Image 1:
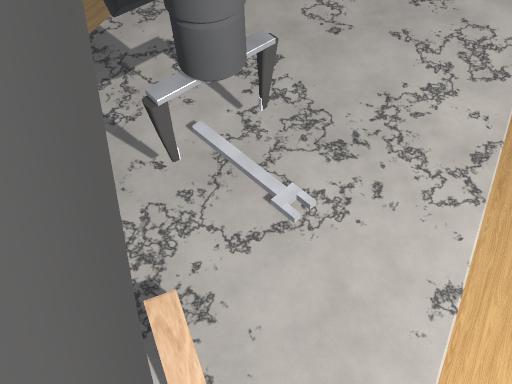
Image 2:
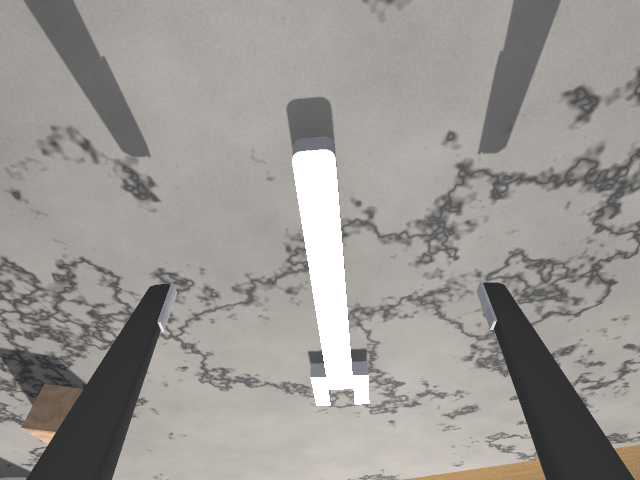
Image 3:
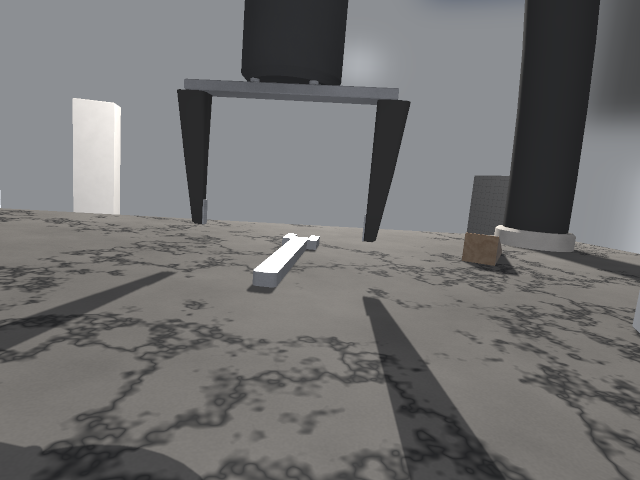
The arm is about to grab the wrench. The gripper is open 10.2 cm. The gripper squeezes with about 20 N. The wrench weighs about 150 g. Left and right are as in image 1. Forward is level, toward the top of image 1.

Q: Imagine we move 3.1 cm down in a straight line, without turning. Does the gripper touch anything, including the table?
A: Yes
